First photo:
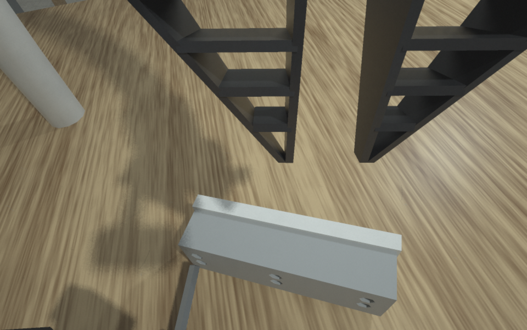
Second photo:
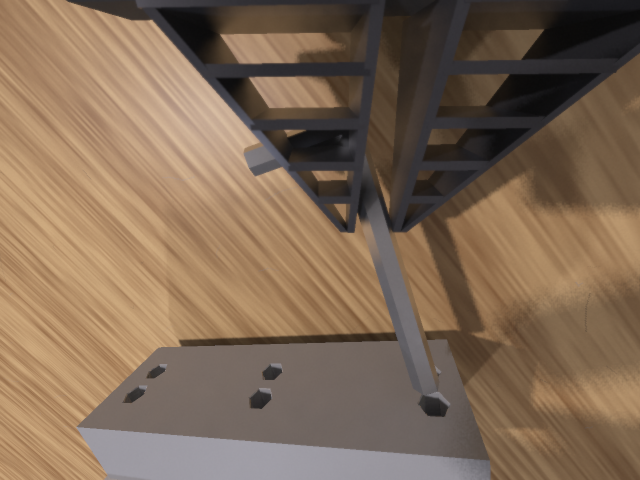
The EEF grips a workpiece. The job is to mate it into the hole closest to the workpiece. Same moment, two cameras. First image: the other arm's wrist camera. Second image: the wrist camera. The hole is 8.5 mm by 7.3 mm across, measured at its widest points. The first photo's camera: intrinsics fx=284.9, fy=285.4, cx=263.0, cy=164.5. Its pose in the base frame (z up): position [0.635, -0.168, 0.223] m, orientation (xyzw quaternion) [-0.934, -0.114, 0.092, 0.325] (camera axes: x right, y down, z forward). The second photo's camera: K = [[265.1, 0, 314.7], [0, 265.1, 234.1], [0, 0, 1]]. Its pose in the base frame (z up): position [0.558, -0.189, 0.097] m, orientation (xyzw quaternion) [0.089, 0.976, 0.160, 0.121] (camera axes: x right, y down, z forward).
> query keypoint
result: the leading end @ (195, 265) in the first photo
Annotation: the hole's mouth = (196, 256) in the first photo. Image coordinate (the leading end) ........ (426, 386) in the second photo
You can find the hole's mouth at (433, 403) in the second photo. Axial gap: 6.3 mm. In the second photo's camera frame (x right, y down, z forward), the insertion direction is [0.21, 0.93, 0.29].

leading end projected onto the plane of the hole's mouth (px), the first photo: (198, 257)
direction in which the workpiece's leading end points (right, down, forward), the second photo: [0.32, 0.94, 0.12]
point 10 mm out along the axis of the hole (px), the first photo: (190, 270)
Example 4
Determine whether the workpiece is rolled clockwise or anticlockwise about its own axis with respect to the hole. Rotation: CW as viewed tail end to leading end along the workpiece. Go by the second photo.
anticlockwise
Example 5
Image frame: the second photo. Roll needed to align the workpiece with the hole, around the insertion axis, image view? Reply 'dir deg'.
cw 12
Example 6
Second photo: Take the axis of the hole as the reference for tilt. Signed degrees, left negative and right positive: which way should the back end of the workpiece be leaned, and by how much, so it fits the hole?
+9°
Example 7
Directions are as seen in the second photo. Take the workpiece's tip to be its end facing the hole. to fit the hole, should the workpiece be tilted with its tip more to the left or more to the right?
left
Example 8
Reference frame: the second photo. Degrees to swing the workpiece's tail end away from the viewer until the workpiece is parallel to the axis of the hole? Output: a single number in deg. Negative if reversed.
-7
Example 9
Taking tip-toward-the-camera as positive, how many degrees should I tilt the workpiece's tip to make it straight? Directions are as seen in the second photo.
-7 degrees
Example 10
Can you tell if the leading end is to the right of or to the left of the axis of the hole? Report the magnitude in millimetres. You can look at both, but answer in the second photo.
left, 1.4 mm
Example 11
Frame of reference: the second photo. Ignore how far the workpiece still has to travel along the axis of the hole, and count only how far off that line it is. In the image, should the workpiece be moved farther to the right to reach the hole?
Yes
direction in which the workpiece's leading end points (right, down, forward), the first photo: [0.11, -0.85, 0.51]
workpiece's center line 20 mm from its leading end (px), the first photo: (187, 297)
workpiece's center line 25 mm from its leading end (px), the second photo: (402, 308)
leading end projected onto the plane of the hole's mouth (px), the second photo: (428, 402)
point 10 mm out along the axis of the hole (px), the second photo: (430, 377)
